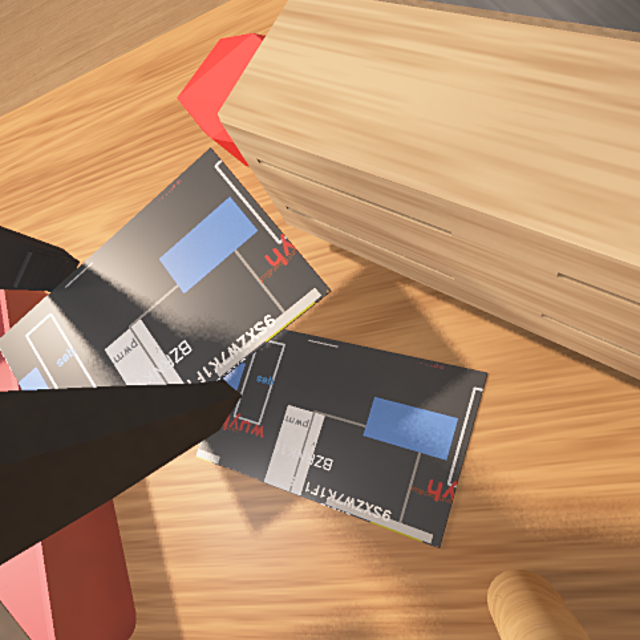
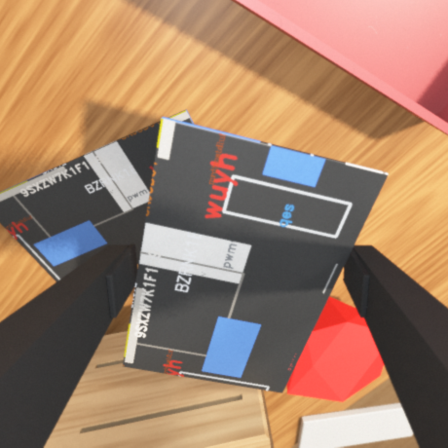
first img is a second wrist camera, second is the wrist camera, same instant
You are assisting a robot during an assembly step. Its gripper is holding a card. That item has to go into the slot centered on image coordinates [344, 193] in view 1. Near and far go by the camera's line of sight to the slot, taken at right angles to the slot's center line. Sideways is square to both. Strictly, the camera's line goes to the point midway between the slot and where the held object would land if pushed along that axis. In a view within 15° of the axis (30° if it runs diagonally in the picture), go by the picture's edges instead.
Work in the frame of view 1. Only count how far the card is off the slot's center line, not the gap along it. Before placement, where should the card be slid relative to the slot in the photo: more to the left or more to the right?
It should be slid more to the right.

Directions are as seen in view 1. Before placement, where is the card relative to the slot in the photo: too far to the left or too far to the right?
It's too far to the left.

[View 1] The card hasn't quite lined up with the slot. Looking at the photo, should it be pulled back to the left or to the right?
It should be pulled back to the right.

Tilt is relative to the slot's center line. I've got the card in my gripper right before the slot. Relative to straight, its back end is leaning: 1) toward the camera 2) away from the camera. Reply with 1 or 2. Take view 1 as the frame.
2

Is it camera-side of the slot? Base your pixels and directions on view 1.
No.

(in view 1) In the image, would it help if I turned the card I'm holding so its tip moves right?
No

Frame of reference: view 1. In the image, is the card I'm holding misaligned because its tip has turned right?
Yes
